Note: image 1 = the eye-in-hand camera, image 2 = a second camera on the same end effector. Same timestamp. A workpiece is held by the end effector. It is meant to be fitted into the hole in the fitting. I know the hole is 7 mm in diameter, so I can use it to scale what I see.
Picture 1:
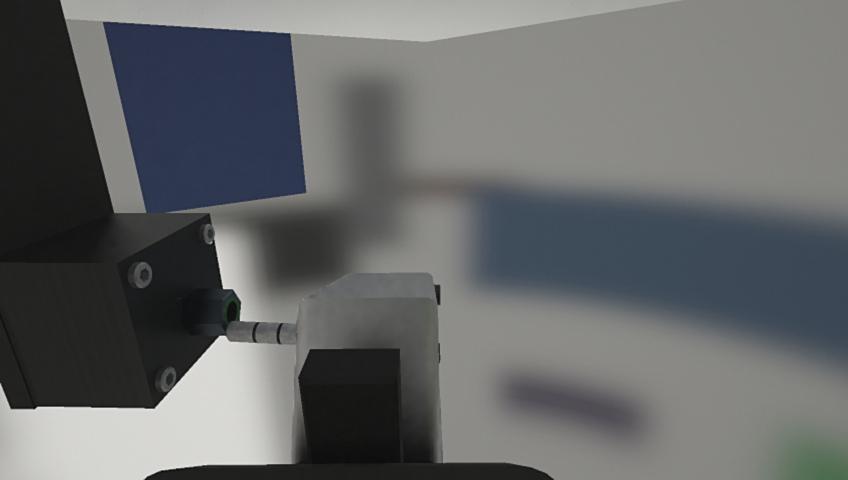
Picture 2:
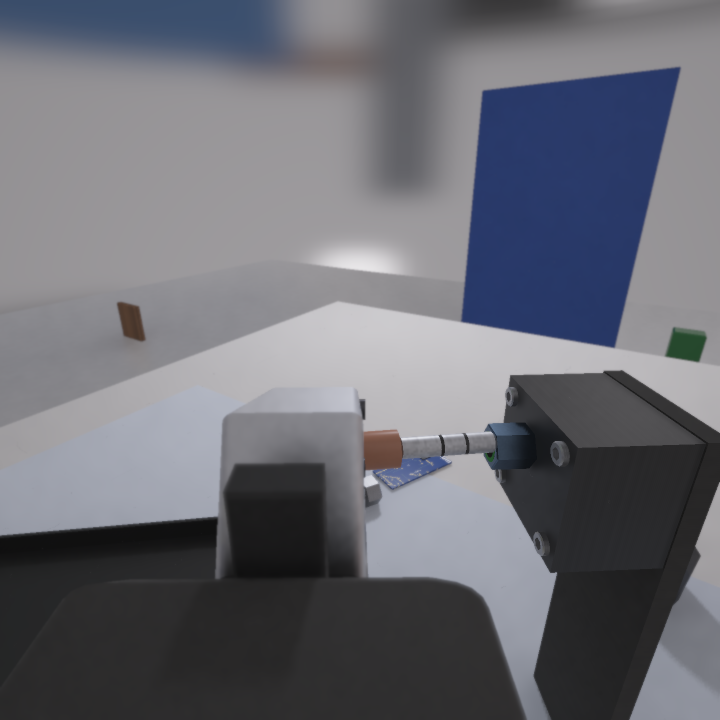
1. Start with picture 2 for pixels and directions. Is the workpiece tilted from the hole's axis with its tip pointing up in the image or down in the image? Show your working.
Tip at (494, 441)
30 mm back along its center line: (397, 448)
If it were straight, that would be at (396, 444)
The difference has a component of 3.9 px down in the image
At about 3.39 px/mm, that's 3.9 / 3.39 = 1.2 mm
Its tail end leans asin(1.2 / 30) = 2° that way, so its tip points up in the image
Answer: Up
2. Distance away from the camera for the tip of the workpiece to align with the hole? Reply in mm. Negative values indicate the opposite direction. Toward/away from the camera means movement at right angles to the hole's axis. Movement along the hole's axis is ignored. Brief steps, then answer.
Picture 2: tip at (494, 441), hole at (489, 446)
Picture 1: tip at (229, 331), hole at (231, 312)
Let g be the gap along the axis, d the offset away from picture 2's camera, and s the offset downward in picture 2
s ≈ -1.4 mm
In picture 2 it looks -1.6 mm out along the axis: 0.94 g + 0.33 d = -1.6
In picture 1 it looks 5.7 mm across the axis (down is positive): -0.89 d - 0.45 s = 5.7
Solving: g = 0.3 mm, d = -5.7 mm
Answer: +5.7
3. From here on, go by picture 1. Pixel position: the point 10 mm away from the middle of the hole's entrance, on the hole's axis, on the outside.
(263, 312)
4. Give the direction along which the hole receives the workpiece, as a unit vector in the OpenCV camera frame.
[-1.00, 0.00, 0.04]
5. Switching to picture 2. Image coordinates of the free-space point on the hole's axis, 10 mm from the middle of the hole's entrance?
(458, 447)
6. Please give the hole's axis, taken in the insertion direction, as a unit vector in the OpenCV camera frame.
[1.00, -0.02, 0.03]
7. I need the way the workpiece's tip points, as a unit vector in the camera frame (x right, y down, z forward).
[0.99, -0.05, 0.10]
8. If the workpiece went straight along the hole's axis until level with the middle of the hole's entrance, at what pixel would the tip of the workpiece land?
(495, 441)
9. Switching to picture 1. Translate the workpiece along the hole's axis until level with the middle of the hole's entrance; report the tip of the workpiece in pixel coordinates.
(228, 331)
